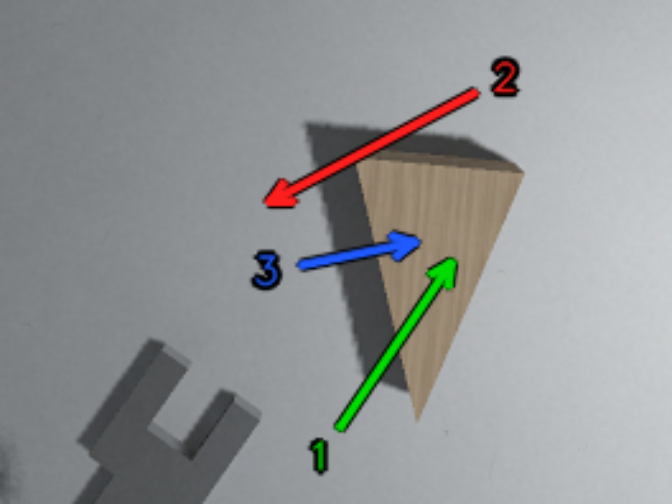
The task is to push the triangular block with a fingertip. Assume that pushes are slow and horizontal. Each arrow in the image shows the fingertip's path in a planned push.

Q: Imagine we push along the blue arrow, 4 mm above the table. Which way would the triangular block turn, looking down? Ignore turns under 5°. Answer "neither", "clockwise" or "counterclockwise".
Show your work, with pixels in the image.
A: The push goes from (301, 265) to (414, 242).
In the image, it goes mostly right.
The center of mass is at (430, 242). Projected to the push's height, it's at (428, 236).
The push's line passes through the center of mass.
Pushing right, through the center of mass, slides it with almost no turn.
Answer: neither
